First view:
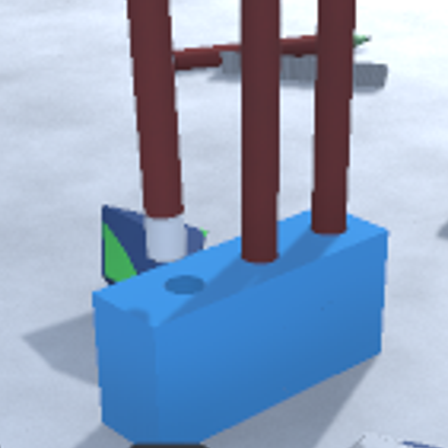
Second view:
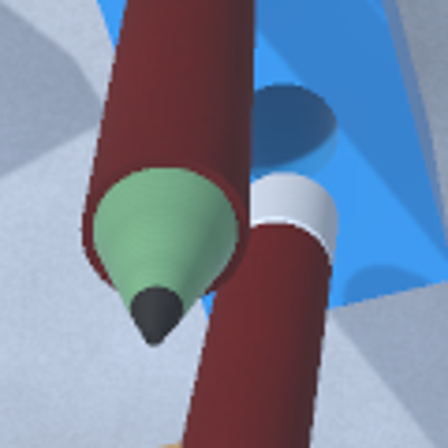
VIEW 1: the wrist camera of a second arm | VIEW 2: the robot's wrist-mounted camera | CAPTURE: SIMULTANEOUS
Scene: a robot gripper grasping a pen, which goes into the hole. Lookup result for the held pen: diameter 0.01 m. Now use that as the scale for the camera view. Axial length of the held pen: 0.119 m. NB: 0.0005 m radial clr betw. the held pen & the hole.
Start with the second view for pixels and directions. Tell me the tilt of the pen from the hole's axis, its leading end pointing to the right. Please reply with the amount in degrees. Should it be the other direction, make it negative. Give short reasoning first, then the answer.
Leading end at (286,215)
30 mm back along its center line: (259,367)
If it were straight, that would be at (288,367)
The difference has a component of 28.8 px to the left
At about 12.07 px/mm, that's 28.8 / 12.07 = 2.4 mm
Its tail end leans asin(2.4 / 30) = 5° that way, so its leading end points to the right
Final answer: 5
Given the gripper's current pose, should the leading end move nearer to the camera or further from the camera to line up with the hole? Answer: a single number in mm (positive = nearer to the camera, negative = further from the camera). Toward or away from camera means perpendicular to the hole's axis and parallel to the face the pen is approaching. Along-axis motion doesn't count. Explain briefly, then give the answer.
The second view: leading end at (286,215), hole at (282,134)
The first view: leading end at (167,257), hole at (184,284)
Let g be the gap along the axis, d the offset away from the second view's camera, and s the offset to the right in the second view
s ≈ 0.4 mm
In the second view it looks 7.9 mm out along the axis: 0.39 g + 0.92 d = 7.9
In the first view it looks 7.1 mm out along the axis: 0.9 g - 0.18 d - 0.41 s = 7.1
Solving: g = 9.0 mm, d = 4.8 mm
Final answer: 4.8
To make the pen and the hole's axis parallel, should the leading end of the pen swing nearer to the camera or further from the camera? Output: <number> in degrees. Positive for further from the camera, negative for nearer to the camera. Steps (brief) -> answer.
If it were straight, the pen would be seen about 25° from end-on
It's seen about 26° from end-on
Its tail end leans 26 - 25 = 1° further from the camera, so its leading end points nearer to the camera
Final answer: 1
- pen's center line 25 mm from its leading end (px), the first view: (160,160)
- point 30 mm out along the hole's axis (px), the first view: (181,175)
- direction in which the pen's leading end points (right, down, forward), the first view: [0.04, 0.87, 0.50]
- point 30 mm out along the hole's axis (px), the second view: (283,268)
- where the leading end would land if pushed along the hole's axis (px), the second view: (286,177)
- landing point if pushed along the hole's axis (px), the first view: (168,289)
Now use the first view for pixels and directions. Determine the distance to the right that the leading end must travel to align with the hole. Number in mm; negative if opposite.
4.2
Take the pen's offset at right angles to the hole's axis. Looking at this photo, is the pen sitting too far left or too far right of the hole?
It's sitting too far left.
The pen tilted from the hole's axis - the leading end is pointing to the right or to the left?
right
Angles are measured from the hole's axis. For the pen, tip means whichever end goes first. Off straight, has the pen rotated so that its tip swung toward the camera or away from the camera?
Toward the camera
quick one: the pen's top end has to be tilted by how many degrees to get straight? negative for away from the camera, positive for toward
+4°
